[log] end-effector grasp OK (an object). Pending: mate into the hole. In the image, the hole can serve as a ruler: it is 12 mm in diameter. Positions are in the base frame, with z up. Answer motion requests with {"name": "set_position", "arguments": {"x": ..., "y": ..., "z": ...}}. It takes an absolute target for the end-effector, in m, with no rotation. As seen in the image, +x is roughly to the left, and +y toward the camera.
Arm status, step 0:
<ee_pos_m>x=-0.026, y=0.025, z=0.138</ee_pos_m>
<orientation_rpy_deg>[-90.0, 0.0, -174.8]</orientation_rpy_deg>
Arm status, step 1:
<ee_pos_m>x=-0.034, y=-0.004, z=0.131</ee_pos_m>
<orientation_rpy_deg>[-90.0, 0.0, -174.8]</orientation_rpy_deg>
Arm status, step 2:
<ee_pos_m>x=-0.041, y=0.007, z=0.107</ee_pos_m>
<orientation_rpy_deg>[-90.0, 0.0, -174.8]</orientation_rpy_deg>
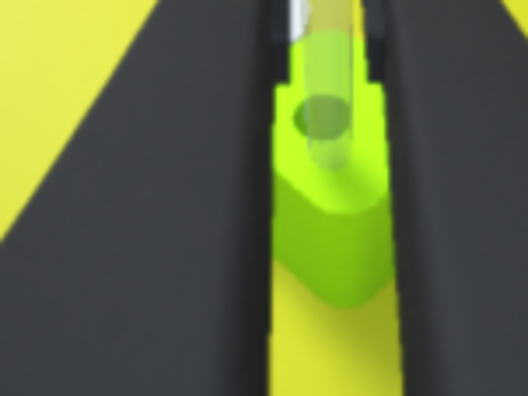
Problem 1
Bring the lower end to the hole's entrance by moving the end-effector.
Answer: {"name": "set_position", "arguments": {"x": -0.039, "y": -0.004, "z": 0.105}}
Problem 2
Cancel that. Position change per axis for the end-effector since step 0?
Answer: x=-0.015, y=-0.018, z=-0.031
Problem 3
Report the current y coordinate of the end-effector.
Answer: 0.007 m
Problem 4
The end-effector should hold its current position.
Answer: {"name": "set_position", "arguments": {"x": -0.041, "y": 0.007, "z": 0.107}}
